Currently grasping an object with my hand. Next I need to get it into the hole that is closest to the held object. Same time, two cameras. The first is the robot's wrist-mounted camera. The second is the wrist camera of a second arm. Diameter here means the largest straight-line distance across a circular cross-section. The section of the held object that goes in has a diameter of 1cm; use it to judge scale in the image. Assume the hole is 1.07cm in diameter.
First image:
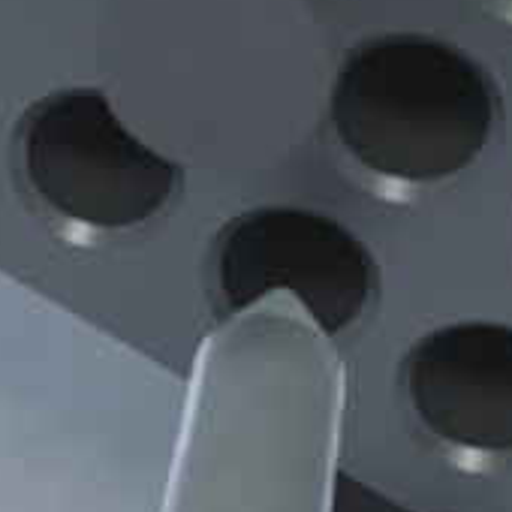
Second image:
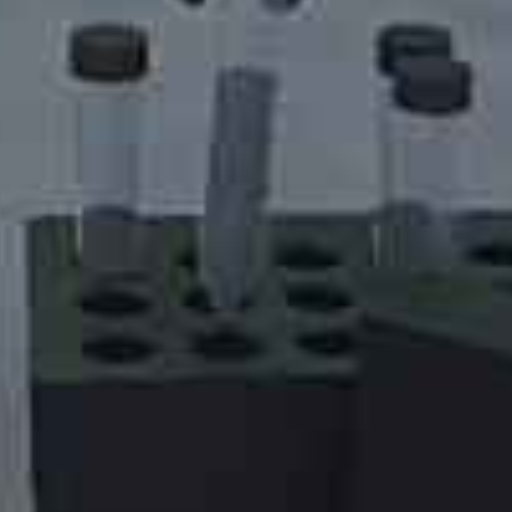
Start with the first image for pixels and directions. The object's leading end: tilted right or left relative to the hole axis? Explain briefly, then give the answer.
Leading end at (281, 304)
20 mm back along its center line: (252, 478)
If it were straight, that would be at (227, 474)
The difference has a component of 24.3 px right
At about 16.28 px/mm, that's 24.3 / 16.28 = 1.5 mm
Its rear end leans asin(1.5 / 20) = 4° that way, so its leading end points left
=> Left
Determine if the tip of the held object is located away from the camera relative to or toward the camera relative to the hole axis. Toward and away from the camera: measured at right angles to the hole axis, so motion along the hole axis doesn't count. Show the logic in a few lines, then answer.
The first image: leading end at (281, 304), hole at (290, 284)
The second image: leading end at (225, 315), hole at (227, 341)
Let g be the gap along the axis, d the offset away from the first image's camera, and s the offset to the right in the first image
s ≈ -0.2 mm
In the first image it looks 1.5 mm out along the axis: 0.54 g + 0.84 d = 1.5
In the second image it looks 3.8 mm out along the axis: 0.9 g - 0.4 d + 0.16 s = 3.8
Solving: g = 3.9 mm, d = -0.7 mm
=> Toward
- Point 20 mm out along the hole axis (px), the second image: (230, 216)
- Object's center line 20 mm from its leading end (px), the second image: (236, 188)
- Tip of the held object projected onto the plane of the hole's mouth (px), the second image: (224, 339)
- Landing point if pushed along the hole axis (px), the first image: (291, 274)
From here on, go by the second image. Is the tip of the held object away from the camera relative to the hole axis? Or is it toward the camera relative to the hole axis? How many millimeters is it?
Away, 0.7 mm
